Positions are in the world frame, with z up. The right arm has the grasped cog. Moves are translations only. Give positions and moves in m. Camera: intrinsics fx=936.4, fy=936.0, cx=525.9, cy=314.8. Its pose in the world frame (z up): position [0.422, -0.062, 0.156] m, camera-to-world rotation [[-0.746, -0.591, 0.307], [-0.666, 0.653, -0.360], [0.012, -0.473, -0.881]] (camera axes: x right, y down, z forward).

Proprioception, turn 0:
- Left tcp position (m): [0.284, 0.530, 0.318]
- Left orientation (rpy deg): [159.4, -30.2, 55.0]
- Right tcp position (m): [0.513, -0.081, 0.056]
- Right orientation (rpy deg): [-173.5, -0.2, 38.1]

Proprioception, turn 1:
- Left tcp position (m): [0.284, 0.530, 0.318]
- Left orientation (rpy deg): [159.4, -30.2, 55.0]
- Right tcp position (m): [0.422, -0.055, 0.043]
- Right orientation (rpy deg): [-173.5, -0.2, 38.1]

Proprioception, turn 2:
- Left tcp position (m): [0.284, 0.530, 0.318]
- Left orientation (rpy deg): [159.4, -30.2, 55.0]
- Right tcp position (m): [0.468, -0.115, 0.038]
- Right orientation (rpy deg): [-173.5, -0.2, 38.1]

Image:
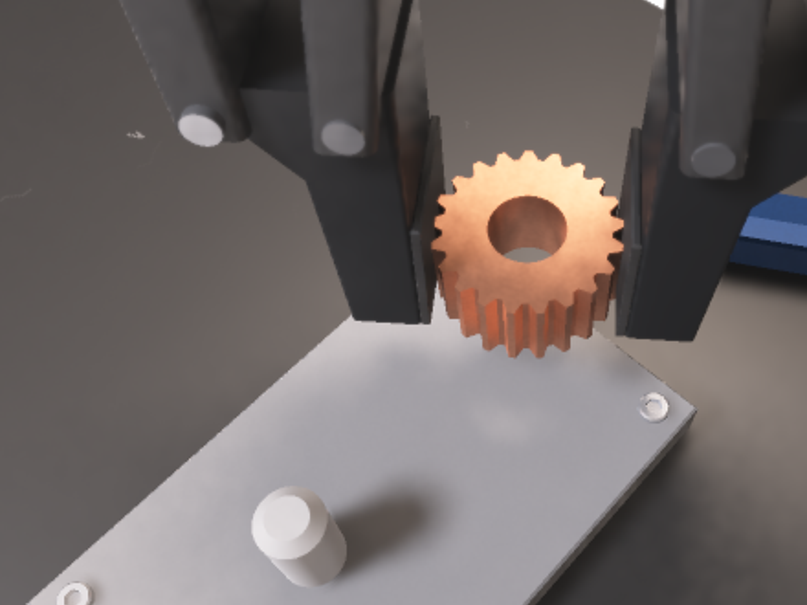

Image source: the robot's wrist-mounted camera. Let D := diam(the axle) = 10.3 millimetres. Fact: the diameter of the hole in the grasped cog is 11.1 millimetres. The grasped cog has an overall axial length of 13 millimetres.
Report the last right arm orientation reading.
[-173.5, -0.2, 38.1]

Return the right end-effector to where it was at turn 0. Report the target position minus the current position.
[0.045, 0.034, 0.018]

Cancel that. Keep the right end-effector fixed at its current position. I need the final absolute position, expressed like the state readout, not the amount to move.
[0.468, -0.115, 0.038]
